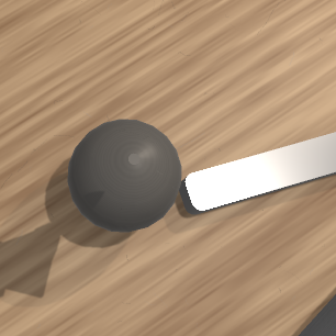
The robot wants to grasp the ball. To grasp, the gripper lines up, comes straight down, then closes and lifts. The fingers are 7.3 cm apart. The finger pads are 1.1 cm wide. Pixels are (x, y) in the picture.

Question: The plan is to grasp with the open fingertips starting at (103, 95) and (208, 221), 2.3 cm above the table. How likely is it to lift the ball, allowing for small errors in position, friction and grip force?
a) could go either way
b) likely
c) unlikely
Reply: a
